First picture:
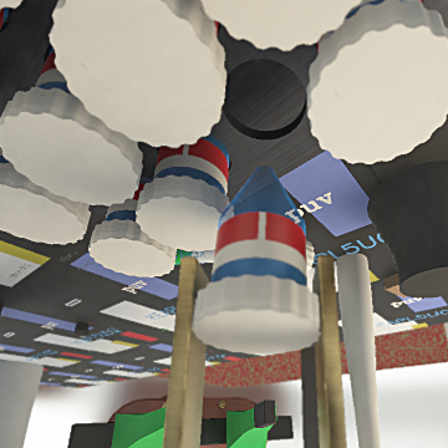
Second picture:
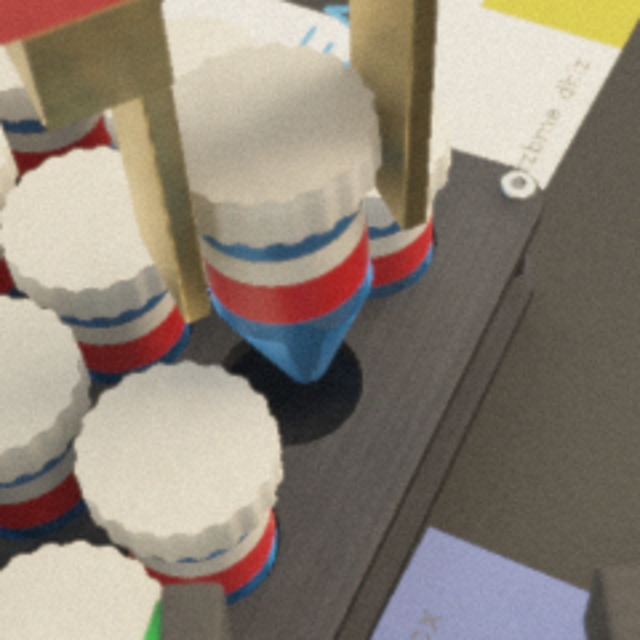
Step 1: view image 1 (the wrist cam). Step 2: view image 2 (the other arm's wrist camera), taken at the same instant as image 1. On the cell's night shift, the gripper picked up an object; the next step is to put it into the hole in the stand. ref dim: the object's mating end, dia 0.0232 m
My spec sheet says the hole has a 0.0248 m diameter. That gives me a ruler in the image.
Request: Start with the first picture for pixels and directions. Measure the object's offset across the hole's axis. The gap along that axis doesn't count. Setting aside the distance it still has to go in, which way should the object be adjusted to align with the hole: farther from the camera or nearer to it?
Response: Nearer

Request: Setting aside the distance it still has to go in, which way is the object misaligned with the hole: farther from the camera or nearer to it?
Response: Farther

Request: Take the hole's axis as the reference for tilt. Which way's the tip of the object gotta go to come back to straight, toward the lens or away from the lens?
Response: Toward

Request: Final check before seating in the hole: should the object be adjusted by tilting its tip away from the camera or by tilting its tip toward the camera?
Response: It should be adjusted by tilting its tip 4° toward the camera.
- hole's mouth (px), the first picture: (263, 104)
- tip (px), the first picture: (264, 173)
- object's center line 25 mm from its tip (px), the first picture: (261, 242)
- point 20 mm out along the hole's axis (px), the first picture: (262, 156)
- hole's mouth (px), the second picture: (289, 383)
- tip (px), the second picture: (306, 367)
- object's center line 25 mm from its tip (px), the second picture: (287, 259)
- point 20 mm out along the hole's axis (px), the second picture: (278, 311)
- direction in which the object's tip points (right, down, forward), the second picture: [0.10, 0.55, 0.83]
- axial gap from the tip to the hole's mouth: 0.0169 m
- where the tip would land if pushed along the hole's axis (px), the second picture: (314, 424)
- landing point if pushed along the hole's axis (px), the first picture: (265, 132)

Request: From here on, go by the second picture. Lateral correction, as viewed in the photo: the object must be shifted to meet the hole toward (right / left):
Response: Left

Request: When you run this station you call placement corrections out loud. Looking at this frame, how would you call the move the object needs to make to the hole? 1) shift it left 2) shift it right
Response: 1
